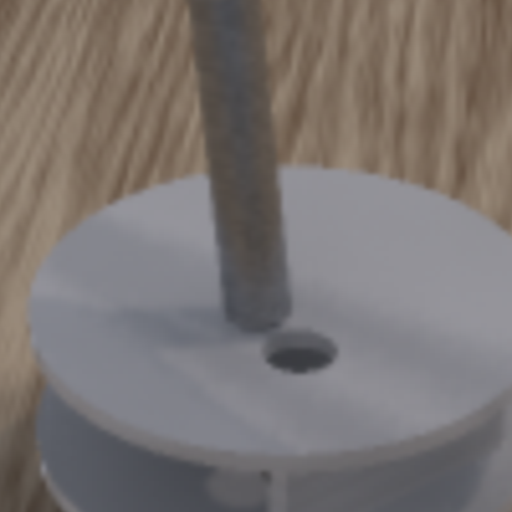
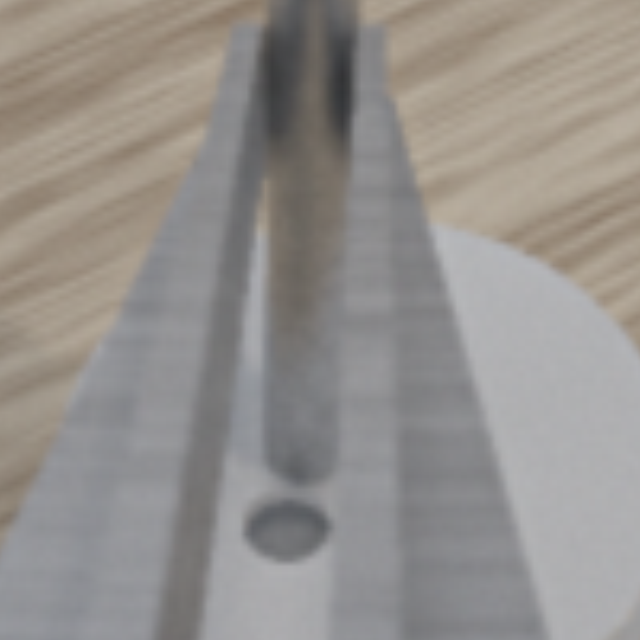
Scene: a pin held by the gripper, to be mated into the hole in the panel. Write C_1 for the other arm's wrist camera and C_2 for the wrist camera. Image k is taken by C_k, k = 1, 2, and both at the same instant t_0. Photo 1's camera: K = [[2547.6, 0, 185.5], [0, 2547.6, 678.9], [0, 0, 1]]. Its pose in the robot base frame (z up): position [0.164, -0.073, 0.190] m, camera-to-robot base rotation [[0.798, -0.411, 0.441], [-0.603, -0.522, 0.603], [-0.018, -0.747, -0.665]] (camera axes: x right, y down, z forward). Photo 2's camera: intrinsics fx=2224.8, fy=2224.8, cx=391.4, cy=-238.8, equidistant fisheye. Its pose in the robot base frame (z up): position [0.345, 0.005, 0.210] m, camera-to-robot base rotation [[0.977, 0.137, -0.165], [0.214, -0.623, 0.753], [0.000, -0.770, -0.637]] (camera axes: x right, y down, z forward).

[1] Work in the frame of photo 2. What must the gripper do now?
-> Swing the pin's tail end 3° left and 9° closer to the camera, pivoting on its tip. Move the pin 1.9 mm left and 6.8 mm closer to the camera. Then guide it straight in.
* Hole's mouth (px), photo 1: [299, 351]
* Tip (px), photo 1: [259, 319]
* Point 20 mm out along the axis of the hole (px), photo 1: [302, 192]
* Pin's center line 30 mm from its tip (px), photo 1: [231, 61]
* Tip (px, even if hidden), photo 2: [303, 459]
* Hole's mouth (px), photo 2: [287, 524]
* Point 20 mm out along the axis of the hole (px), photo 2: [278, 406]
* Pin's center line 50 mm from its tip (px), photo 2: [313, 42]
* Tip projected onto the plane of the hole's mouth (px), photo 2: [304, 462]
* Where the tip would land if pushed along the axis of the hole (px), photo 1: [259, 323]
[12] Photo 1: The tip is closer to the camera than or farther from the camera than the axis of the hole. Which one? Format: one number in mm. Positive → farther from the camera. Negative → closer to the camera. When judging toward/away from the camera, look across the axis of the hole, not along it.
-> 5.4
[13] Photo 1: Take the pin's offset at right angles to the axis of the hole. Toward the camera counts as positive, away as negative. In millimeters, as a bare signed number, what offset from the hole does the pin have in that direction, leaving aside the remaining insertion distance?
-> -5.4
